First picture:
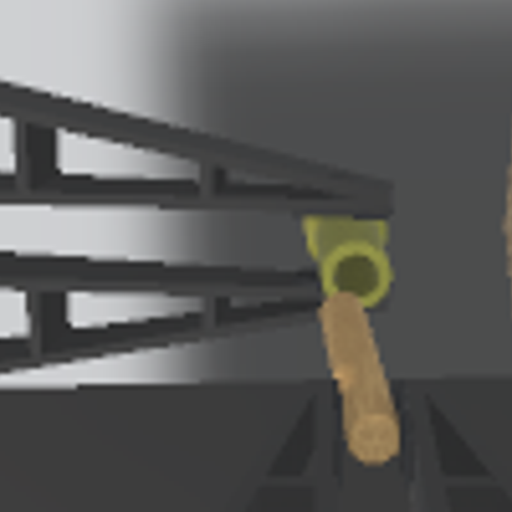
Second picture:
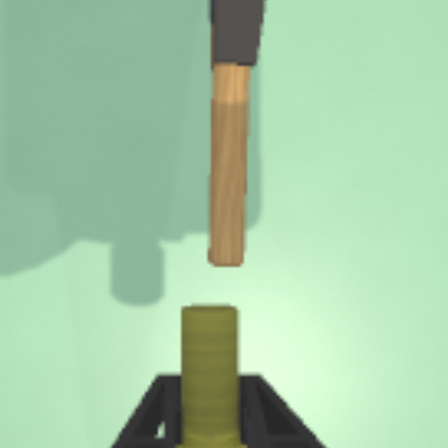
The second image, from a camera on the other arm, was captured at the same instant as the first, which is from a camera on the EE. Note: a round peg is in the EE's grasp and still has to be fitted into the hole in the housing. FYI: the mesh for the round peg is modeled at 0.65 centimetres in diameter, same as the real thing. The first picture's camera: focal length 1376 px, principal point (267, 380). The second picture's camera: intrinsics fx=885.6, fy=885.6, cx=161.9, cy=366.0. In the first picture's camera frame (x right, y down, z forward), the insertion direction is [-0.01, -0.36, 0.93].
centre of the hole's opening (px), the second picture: (209, 307)
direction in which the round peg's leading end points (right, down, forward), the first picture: [-0.04, -0.38, 0.92]

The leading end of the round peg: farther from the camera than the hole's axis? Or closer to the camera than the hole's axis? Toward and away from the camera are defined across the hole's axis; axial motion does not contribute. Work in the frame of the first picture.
farther

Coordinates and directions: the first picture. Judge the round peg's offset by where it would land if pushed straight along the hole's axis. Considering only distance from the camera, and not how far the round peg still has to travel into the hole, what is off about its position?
It is too far from the camera
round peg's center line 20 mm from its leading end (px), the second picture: (228, 150)
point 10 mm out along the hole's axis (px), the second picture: (209, 252)
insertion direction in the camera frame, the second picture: [0.01, 0.98, 0.19]
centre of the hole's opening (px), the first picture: (356, 276)
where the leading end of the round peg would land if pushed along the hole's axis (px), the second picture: (226, 309)
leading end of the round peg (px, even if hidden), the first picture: (341, 311)
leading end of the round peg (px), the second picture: (226, 265)
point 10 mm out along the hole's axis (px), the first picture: (361, 296)

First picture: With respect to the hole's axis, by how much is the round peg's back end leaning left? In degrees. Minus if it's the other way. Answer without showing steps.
-1
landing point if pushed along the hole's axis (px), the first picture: (338, 295)
